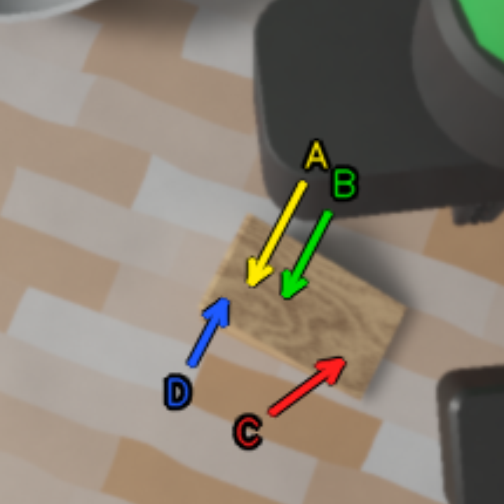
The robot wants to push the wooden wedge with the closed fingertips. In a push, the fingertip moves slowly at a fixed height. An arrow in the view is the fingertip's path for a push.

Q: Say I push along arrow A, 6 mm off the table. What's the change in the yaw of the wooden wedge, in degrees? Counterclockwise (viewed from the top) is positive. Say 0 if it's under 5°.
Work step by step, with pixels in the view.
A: The push goes from [302, 184] to [252, 281].
In the view, it goes mostly down.
The center of mass is at [282, 299].
The push's line passes left of the center of mass.
Pushing down, left of the center of mass, turns it counterclockwise.
Answer: 32
